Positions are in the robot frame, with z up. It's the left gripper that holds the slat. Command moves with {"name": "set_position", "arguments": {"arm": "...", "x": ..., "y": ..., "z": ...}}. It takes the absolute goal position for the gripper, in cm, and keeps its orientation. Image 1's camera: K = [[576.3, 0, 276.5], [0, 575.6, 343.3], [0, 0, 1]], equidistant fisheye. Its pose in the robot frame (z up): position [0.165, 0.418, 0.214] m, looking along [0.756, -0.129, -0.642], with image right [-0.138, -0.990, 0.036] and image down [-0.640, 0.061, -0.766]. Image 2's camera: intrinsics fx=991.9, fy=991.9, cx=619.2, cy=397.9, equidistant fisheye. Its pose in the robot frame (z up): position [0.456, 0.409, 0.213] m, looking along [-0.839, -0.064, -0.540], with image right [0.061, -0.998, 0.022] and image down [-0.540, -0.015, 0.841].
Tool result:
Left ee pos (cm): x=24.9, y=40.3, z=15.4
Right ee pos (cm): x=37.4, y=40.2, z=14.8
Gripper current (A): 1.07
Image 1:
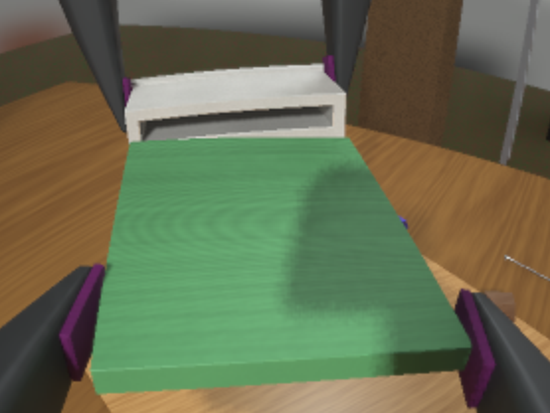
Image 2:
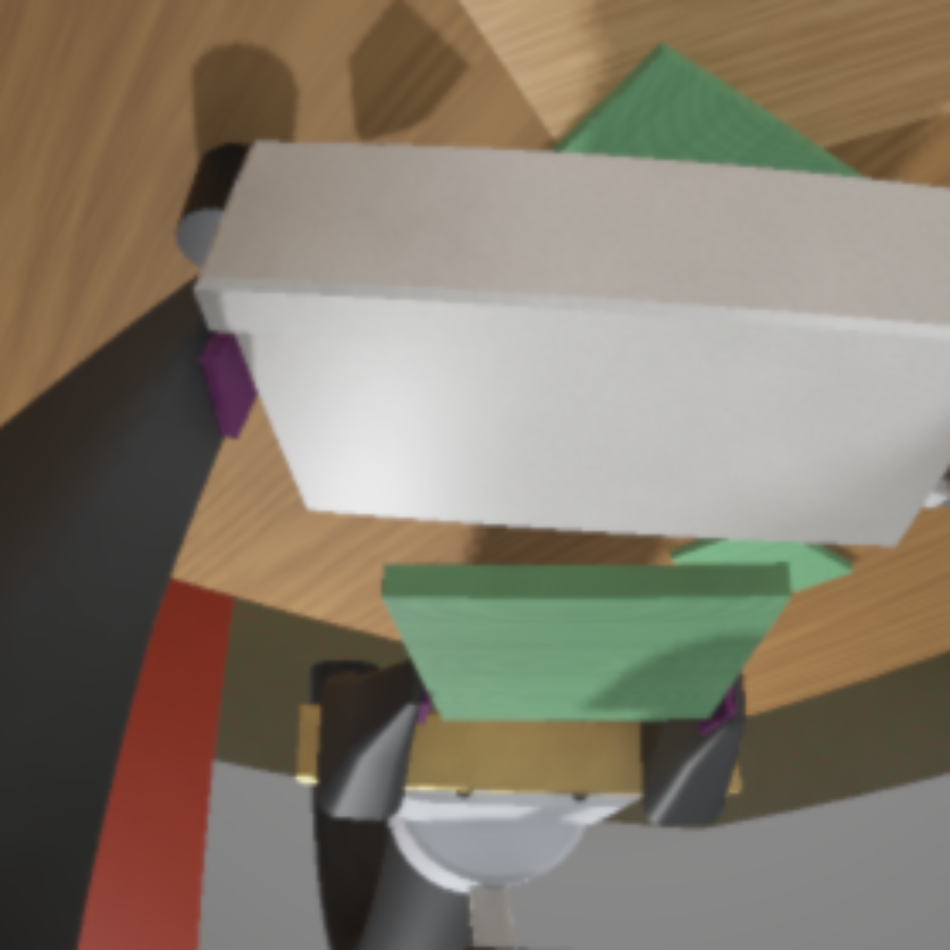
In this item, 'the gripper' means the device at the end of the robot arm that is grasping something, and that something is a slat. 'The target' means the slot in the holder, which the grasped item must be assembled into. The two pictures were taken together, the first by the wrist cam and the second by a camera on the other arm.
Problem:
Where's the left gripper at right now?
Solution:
x=24.9, y=40.3, z=15.4
